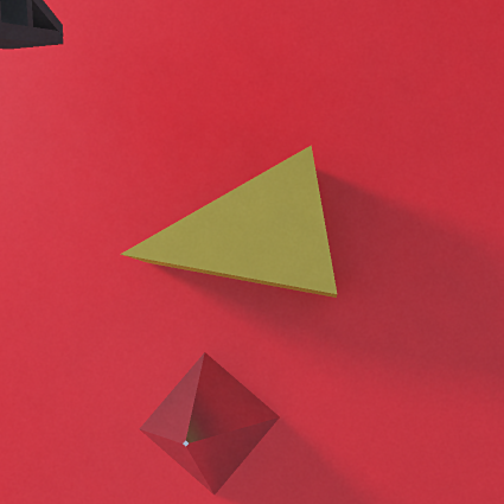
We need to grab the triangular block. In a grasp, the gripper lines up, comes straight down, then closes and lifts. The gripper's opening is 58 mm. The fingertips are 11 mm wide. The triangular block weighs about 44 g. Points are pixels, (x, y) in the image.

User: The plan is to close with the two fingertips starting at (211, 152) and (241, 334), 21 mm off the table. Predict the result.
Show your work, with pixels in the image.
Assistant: Way in: clear.
The fingers overlap it by 15 mm from their tips.
Width at the pads: 26 mm
Once gripped, the pads press on it about 20° from head-on.
Weight: about 44 g
Center of mass: (261, 236), 11 mm horizontally from the middle of where it's gripped
The pads can hold that.
Answer: It's held firmly, and lifts cleanly.
